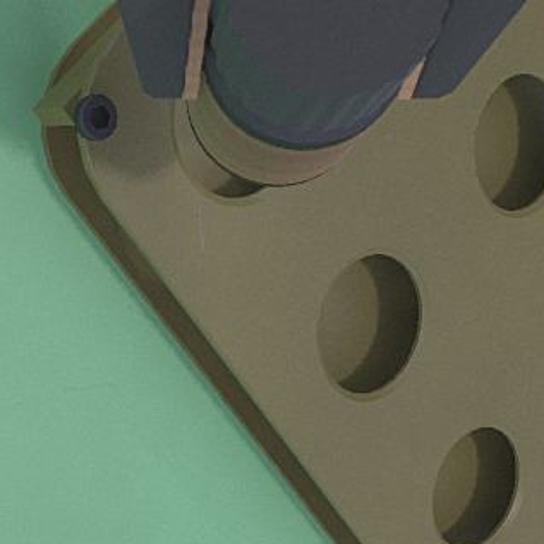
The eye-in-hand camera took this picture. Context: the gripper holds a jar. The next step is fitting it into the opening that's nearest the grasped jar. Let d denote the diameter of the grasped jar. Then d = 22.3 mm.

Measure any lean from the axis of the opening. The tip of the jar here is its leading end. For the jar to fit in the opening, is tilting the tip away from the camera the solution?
No
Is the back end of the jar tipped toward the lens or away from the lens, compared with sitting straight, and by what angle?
Toward the lens, 30.2°
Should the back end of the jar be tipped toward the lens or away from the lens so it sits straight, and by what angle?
Away from the lens, 30.2°
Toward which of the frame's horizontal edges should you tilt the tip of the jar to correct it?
Toward the top edge
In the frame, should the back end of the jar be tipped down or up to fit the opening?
down
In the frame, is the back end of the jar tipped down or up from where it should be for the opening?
up
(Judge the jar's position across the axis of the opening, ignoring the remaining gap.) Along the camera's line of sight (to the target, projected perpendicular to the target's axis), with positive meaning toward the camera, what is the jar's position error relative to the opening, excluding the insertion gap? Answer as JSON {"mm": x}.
{"mm": 11.1}
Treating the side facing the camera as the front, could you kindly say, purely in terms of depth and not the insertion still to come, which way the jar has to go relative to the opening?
Toward the back
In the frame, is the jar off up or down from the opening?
up
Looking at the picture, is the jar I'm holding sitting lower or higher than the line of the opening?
higher
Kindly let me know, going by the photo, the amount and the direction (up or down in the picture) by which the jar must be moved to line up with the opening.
Down, 1.7 mm
